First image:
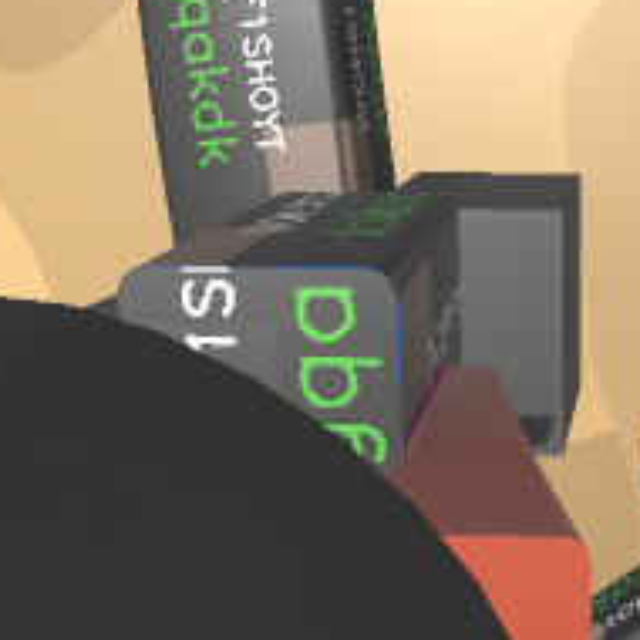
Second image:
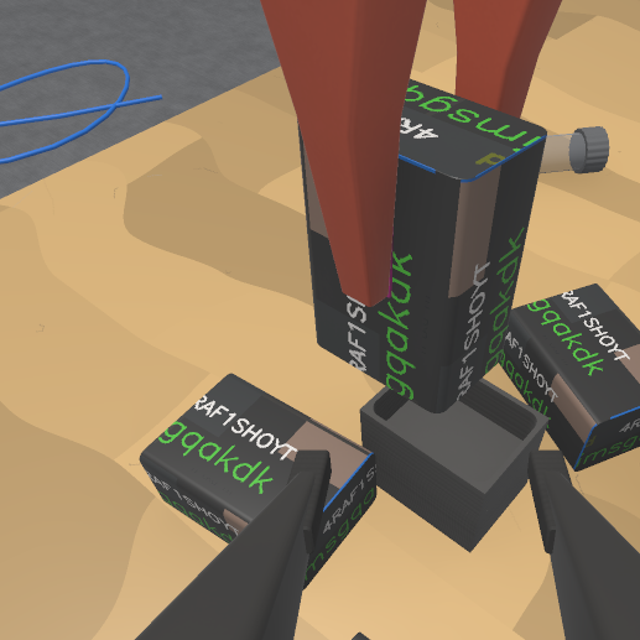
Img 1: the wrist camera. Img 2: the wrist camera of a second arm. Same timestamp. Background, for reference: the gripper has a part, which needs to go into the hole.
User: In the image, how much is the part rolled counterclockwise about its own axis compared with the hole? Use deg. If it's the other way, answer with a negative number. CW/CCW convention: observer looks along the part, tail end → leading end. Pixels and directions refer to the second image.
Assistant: 0
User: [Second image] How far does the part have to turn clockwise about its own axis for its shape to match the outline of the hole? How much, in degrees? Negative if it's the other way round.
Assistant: 0
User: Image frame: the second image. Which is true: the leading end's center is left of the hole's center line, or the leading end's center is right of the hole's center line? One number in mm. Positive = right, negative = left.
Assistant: -14
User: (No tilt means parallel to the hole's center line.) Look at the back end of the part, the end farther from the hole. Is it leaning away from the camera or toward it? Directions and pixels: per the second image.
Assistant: Away
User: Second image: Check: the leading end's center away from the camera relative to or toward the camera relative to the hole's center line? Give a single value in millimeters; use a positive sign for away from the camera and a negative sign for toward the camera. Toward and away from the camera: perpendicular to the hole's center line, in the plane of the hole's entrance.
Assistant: -2
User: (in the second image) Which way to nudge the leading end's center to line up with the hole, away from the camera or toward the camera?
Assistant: Away
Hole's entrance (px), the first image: (467, 335)
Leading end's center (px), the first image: (364, 326)
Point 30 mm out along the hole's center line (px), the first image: (428, 399)
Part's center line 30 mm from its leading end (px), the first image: (318, 389)
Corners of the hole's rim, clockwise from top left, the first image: (378, 217), (551, 220), (553, 448), (390, 440)
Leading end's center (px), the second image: (409, 348)
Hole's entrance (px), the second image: (455, 413)
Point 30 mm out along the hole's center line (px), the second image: (465, 340)
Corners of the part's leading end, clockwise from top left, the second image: (311, 341), (385, 291), (506, 356), (438, 417)
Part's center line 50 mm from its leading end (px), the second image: (420, 143)
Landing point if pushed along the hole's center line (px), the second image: (406, 416)
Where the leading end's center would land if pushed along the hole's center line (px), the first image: (410, 277)
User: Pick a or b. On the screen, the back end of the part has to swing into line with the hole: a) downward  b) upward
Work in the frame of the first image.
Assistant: a
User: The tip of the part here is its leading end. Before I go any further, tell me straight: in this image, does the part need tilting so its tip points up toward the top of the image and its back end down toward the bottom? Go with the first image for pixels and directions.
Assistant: Yes
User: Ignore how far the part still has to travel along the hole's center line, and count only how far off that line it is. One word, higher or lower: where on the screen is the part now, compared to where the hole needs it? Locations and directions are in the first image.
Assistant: higher
